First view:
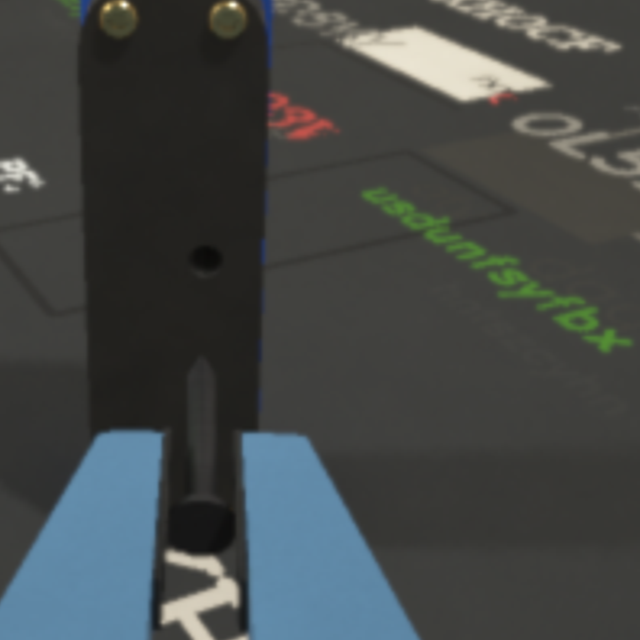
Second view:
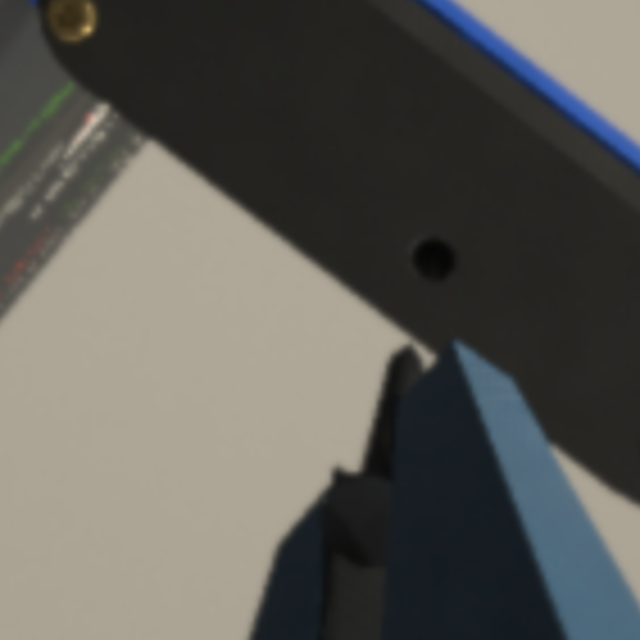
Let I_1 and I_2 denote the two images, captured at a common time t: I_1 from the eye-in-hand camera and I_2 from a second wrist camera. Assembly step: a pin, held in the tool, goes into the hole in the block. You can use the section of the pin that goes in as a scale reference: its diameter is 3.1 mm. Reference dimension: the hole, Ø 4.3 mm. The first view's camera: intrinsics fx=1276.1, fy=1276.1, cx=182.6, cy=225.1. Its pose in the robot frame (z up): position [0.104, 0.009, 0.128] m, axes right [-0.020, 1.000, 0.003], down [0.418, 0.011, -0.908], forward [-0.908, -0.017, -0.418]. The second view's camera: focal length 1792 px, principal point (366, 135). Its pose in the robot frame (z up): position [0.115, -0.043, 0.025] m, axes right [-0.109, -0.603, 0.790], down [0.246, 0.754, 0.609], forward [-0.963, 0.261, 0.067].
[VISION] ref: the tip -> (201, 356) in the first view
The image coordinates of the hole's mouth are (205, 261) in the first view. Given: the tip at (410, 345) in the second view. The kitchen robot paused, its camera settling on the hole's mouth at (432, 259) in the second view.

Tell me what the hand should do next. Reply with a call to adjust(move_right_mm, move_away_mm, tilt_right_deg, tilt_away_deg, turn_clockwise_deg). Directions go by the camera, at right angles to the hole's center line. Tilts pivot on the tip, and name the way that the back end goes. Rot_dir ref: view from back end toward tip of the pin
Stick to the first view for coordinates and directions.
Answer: adjust(0.4, -0.3, 0, 0, 0)
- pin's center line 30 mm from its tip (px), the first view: (201, 510)
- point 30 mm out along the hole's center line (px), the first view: (204, 374)
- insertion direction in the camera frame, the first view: [0.02, -0.42, 0.91]
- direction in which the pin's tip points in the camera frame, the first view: [0.01, -0.41, 0.91]
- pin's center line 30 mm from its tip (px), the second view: (374, 502)
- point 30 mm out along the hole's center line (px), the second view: (405, 371)
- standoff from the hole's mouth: 25 mm
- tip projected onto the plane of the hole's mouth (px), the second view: (432, 254)
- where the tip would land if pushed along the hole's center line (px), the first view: (202, 263)
